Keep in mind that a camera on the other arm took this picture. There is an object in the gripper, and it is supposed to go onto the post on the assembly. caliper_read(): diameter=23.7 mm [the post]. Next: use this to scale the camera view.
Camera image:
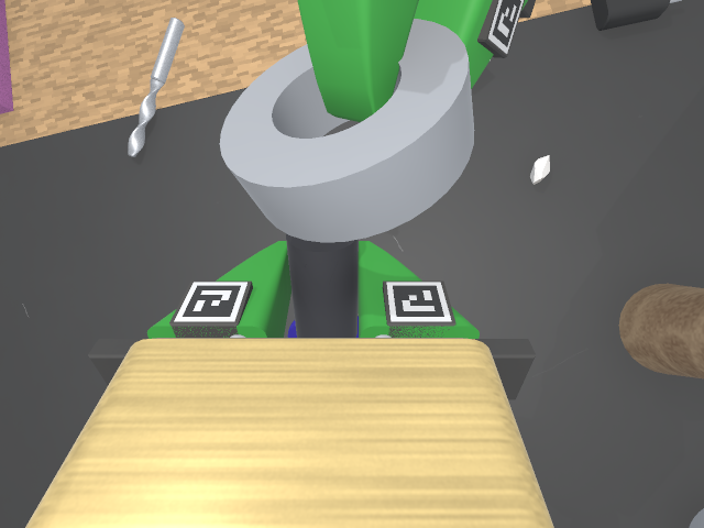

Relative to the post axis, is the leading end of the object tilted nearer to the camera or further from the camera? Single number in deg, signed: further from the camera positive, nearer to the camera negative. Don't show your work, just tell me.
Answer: 21.0
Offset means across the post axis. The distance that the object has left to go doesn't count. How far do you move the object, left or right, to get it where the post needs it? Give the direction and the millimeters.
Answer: 11.1 mm left
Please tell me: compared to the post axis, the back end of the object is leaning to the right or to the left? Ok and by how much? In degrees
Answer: left, 19.1 degrees
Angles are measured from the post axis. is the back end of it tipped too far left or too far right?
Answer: left
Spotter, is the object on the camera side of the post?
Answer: Yes
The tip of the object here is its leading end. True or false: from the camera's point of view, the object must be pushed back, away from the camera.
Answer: True
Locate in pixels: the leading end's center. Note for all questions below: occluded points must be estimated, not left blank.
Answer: (358, 153)
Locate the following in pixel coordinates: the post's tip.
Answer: (322, 233)
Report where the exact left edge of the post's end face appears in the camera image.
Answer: (286, 233)
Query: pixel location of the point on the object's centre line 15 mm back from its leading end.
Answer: (339, 105)
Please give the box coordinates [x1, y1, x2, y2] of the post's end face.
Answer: [285, 217, 358, 251]
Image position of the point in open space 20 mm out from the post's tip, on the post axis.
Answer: (319, 174)
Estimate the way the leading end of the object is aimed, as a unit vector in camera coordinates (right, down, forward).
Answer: [0.32, 0.54, 0.78]
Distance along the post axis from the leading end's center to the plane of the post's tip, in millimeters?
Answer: 28.0 mm
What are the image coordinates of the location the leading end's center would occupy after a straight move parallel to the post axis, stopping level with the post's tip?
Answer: (357, 241)
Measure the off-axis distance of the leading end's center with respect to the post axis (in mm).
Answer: 12.6 mm
